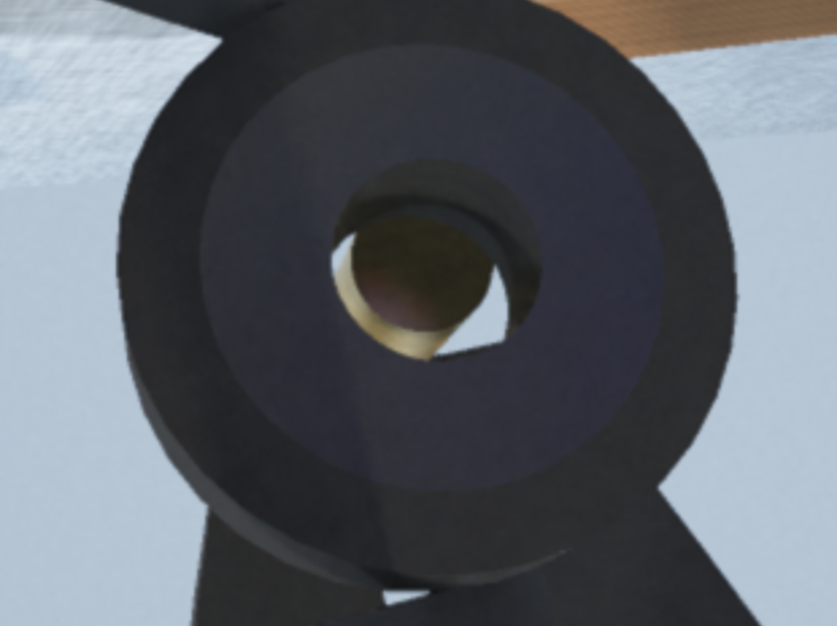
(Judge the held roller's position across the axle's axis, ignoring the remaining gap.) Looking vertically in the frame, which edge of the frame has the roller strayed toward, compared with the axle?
The bottom edge

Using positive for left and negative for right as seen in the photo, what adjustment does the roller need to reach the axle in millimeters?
-2 mm

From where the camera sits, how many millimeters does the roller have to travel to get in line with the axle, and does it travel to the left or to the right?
2 mm, to the right

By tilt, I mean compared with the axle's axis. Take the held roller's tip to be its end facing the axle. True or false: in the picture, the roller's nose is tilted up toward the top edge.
False
